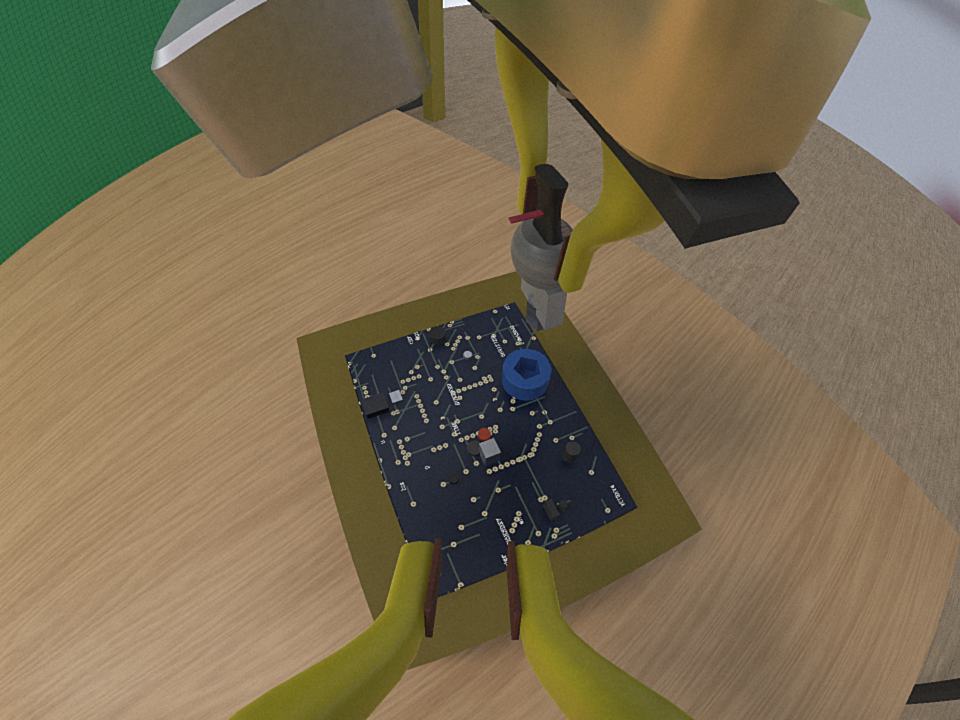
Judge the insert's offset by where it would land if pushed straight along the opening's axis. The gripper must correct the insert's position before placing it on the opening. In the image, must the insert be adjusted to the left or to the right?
To the left
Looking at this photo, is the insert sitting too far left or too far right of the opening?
It's sitting too far right.
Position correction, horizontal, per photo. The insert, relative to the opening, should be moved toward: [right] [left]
Left
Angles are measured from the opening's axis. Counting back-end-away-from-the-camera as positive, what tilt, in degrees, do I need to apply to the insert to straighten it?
2.3 degrees
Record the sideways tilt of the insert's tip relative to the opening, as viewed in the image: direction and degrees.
Right, 3.4°
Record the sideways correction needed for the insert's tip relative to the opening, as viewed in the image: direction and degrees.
Left, 3.4°
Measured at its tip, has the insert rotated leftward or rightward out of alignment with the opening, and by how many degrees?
Rightward, 3.4°
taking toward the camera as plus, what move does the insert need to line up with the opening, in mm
+0.8 mm
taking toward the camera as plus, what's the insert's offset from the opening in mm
-0.8 mm
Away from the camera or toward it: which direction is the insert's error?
Away from the camera.
